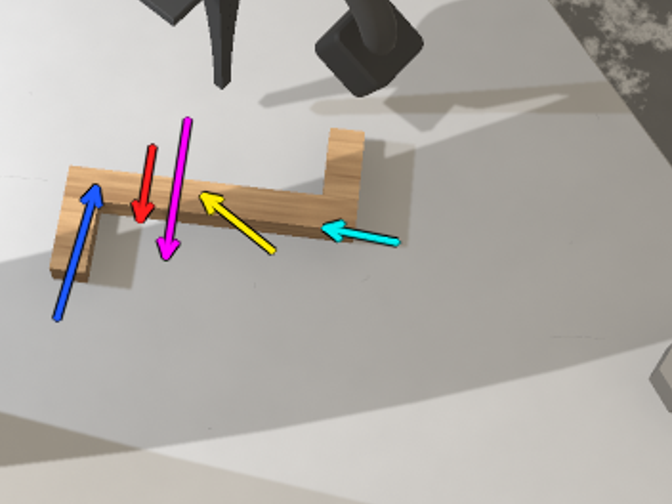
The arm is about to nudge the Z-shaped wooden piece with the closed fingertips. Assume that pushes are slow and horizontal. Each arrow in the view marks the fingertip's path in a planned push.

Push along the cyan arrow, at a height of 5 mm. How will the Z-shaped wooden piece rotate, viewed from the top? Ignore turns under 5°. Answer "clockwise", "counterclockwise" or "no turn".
no turn
